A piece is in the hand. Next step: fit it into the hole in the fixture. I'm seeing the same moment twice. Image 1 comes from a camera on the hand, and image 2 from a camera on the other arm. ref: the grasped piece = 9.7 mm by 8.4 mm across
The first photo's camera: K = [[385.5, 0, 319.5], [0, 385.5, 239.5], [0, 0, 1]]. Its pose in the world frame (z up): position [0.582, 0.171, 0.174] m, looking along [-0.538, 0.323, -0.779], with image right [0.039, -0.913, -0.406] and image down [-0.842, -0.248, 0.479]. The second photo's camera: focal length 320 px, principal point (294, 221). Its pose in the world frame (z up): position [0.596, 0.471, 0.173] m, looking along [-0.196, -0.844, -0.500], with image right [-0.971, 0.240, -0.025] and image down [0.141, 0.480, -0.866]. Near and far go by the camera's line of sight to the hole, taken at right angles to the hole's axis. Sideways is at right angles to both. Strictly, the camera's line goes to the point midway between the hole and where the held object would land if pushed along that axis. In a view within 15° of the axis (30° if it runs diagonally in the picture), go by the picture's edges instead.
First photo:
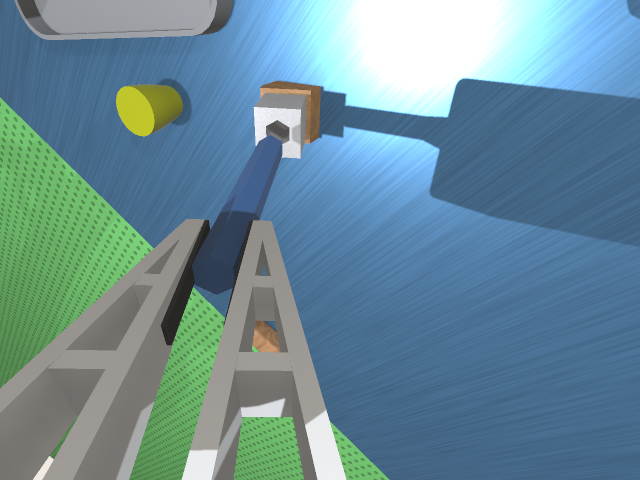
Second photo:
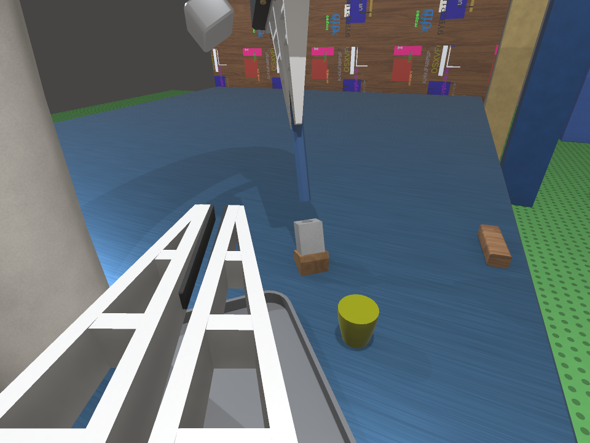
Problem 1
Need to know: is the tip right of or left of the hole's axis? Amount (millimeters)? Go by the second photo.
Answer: 0.0 mm
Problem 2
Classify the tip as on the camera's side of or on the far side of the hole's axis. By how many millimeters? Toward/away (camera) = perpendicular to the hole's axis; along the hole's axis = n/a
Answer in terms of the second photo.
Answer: 0.0 mm
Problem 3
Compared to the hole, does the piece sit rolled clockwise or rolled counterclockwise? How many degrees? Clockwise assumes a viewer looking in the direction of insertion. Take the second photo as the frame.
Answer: Counterclockwise, 1.3 degrees
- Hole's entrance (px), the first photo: (277, 133)
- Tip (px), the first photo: (270, 147)
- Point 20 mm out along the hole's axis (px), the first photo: (269, 150)
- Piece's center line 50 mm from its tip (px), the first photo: (241, 213)
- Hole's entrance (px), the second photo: (307, 221)
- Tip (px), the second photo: (305, 200)
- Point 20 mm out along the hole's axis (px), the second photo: (305, 197)
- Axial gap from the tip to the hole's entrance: 17.4 mm
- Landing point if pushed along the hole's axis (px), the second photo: (307, 221)
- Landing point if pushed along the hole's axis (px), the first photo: (277, 133)
